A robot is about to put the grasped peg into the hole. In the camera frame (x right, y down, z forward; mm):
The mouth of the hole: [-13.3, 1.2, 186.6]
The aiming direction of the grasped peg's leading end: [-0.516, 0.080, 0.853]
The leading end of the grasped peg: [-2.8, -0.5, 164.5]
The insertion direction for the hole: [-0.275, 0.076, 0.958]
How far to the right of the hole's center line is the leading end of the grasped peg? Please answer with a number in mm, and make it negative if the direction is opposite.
4.0
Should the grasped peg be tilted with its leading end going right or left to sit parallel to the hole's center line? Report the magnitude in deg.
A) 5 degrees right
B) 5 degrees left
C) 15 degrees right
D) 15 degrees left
C
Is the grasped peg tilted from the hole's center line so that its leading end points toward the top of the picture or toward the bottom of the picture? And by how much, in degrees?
Down, 1 degree
